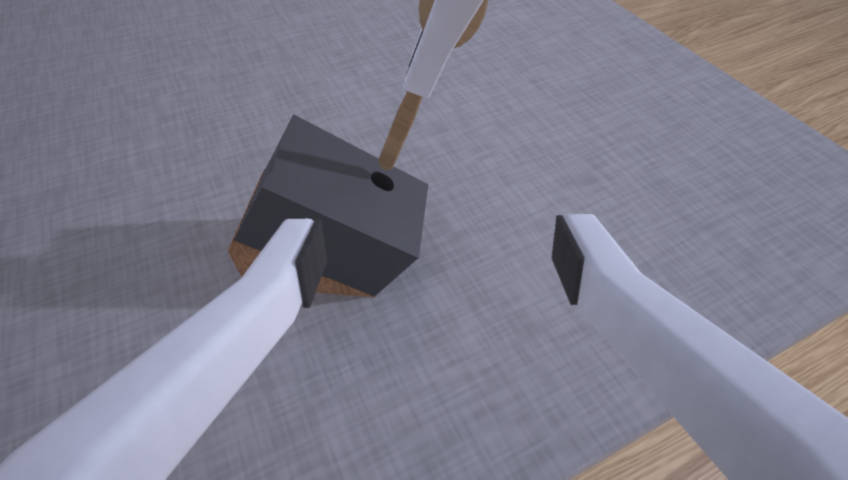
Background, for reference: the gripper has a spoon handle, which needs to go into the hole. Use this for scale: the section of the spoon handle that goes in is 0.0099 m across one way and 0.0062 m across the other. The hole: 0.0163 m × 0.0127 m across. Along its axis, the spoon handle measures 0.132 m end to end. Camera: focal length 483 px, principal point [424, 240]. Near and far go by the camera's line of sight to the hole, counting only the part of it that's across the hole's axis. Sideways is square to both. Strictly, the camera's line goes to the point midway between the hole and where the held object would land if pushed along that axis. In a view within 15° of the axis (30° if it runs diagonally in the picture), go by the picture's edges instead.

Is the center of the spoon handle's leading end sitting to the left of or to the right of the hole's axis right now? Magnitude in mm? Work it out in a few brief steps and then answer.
Leading end at [384, 166], hole at [382, 181]
Gap along the axis ≈ 9.8 mm
Pushed straight in, it lands at [376, 176]
Its miss has a component of 7.5 px to the left
Scale that way ≈ 1.66 px/mm
Offset = 7.5 / 1.66 = 4.5 mm
Answer: Left, 4.5 mm

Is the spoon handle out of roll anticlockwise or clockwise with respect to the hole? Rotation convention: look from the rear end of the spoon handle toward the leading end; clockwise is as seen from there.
Clockwise

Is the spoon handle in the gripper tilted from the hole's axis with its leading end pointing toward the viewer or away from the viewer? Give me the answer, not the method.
Away

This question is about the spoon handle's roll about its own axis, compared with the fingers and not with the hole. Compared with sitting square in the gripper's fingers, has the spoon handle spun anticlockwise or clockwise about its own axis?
Clockwise

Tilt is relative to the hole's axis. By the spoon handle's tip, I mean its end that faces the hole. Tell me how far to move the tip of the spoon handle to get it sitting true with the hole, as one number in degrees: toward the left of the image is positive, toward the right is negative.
10°

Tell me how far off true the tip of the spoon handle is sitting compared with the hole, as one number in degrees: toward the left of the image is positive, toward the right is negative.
-10°
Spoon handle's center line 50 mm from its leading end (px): [408, 108]
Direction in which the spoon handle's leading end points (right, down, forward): [-0.32, 0.47, 0.83]
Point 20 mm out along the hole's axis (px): [398, 161]
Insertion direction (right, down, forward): [-0.53, 0.48, 0.70]
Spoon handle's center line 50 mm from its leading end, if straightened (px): [429, 110]
